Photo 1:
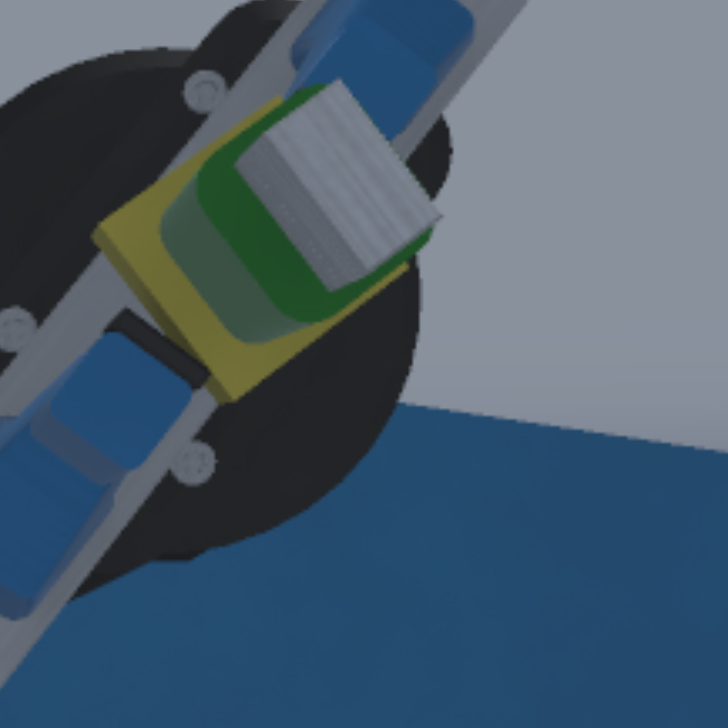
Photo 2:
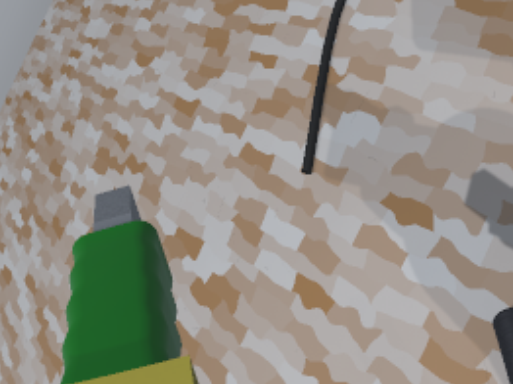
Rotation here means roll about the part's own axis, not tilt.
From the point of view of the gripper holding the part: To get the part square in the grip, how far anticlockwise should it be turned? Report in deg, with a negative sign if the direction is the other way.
-15
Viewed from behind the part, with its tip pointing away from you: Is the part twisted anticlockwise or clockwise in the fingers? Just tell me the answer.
Anticlockwise
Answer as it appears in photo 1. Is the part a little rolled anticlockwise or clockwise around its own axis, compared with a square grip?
Clockwise
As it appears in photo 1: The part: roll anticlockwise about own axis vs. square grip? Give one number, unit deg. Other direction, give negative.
-15
